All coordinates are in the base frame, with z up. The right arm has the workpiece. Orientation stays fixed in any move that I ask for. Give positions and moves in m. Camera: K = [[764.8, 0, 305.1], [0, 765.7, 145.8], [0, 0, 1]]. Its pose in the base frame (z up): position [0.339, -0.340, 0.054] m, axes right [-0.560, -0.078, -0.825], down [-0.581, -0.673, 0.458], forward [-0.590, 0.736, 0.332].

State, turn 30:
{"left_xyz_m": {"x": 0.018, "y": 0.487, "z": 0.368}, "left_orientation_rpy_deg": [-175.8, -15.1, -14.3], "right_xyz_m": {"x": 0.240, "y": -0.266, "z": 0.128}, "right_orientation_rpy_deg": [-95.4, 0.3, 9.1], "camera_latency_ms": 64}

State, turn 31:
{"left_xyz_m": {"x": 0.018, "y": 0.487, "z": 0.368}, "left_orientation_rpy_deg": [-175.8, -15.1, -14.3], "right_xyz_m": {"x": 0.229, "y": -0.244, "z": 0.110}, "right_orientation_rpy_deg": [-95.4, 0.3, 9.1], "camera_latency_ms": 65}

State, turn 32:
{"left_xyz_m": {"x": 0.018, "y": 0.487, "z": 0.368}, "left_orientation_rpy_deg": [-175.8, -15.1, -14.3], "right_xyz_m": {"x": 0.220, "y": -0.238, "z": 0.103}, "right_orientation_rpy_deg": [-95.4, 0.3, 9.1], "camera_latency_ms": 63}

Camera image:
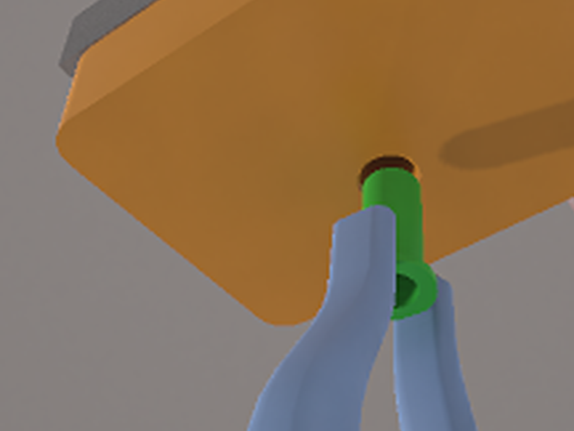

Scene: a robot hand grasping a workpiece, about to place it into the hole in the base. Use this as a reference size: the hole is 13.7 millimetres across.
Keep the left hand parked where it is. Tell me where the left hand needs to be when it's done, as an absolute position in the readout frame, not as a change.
{"x": 0.018, "y": 0.487, "z": 0.368}
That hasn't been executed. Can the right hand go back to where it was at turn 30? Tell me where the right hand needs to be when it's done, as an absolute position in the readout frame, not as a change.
{"x": 0.240, "y": -0.266, "z": 0.128}
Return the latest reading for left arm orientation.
[-175.8, -15.1, -14.3]
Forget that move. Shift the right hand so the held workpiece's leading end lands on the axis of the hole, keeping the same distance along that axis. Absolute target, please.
{"x": 0.219, "y": -0.238, "z": 0.104}
